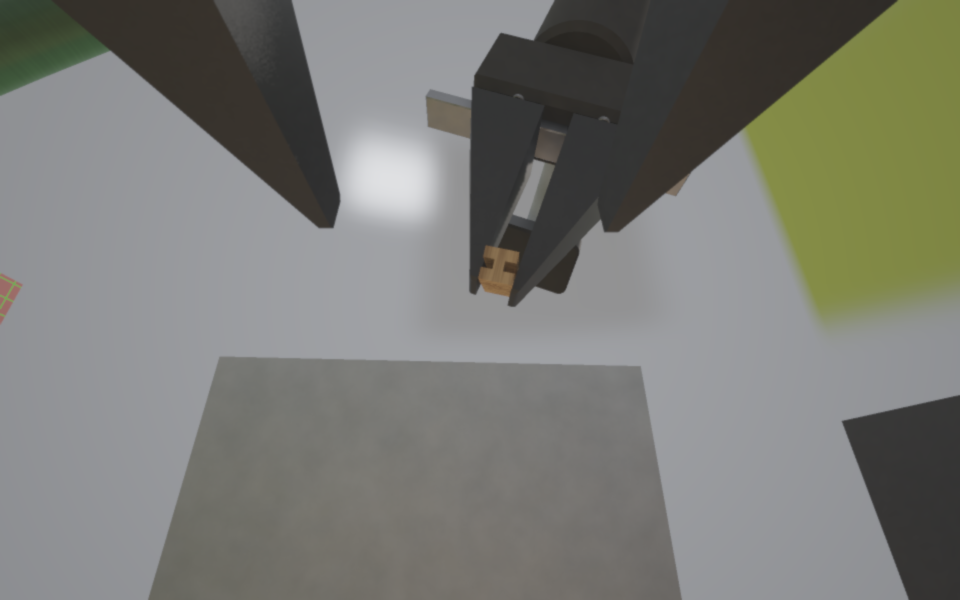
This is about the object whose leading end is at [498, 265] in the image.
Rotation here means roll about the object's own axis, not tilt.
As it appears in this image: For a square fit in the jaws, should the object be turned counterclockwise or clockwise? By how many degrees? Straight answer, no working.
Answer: Clockwise, 6°
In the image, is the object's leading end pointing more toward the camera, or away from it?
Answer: Toward
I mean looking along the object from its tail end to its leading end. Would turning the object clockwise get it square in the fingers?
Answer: No
